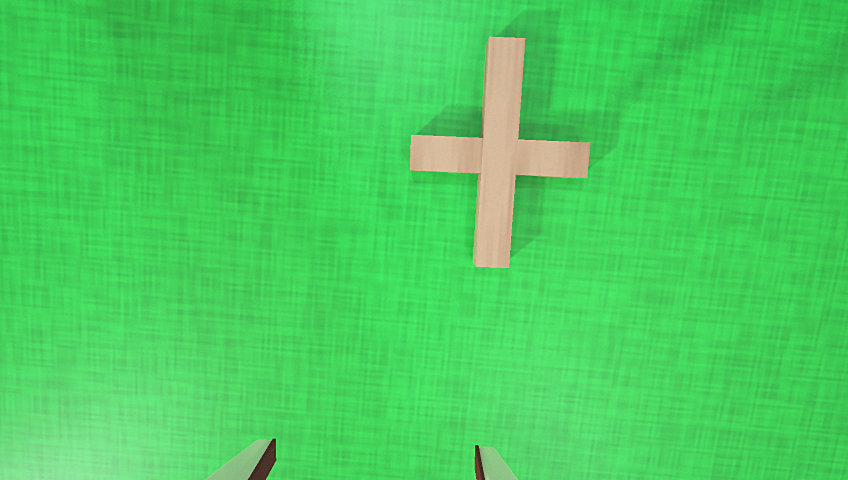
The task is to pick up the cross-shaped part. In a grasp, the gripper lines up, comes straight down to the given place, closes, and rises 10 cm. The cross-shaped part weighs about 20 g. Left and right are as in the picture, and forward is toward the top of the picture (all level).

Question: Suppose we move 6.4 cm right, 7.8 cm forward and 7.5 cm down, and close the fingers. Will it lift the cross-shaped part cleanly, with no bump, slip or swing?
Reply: No.
